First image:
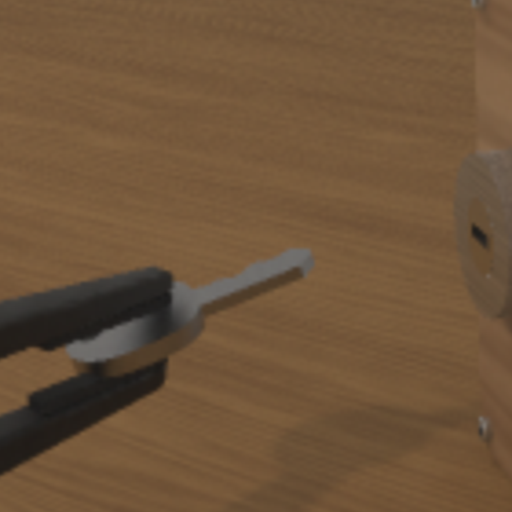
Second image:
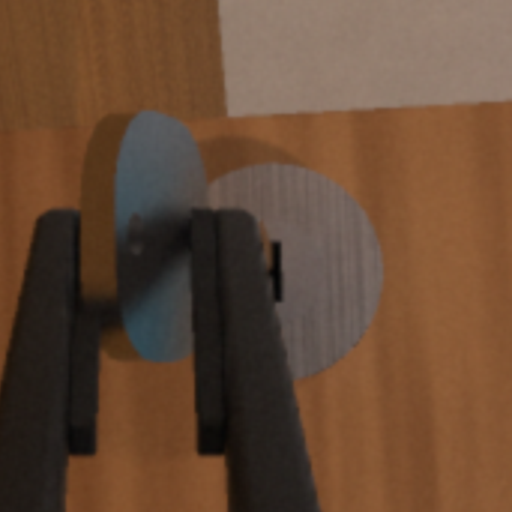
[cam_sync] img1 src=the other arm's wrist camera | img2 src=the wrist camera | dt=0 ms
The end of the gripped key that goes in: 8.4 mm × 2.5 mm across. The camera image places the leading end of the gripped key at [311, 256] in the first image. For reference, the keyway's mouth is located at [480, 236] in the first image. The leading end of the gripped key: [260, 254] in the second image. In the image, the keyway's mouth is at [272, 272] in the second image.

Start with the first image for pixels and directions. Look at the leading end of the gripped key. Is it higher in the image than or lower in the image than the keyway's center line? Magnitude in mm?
lower, 0.1 mm
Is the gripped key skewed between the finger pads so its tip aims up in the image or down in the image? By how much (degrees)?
up, 23°
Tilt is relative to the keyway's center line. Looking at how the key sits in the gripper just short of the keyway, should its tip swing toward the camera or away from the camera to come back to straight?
Its tip should swing 5° away from the camera.
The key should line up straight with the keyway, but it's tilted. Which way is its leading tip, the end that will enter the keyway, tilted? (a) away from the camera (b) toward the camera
b
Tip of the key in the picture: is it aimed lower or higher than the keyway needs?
higher
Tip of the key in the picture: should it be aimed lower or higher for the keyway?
lower
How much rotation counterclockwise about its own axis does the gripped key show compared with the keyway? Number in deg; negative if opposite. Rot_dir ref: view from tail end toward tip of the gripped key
-2
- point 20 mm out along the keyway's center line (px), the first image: [373, 249]
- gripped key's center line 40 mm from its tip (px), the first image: [99, 342]
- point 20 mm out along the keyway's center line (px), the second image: [265, 261]
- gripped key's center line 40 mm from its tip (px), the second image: [123, 234]
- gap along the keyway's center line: 31.3 mm
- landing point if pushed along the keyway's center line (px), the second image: [271, 272]
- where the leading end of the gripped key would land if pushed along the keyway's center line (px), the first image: [480, 236]
